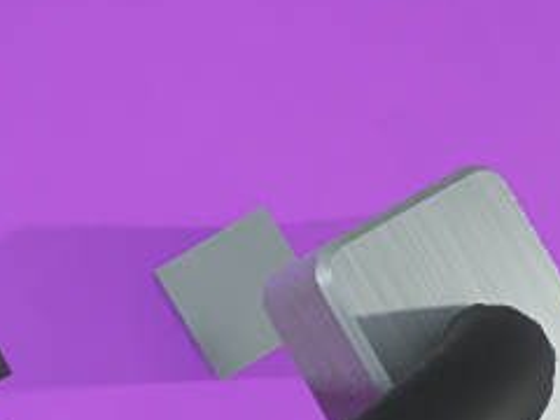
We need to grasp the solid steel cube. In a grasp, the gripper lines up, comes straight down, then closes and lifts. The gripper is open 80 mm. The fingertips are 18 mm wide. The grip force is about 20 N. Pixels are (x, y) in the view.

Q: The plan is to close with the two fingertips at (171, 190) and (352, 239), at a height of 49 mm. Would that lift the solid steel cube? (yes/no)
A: no
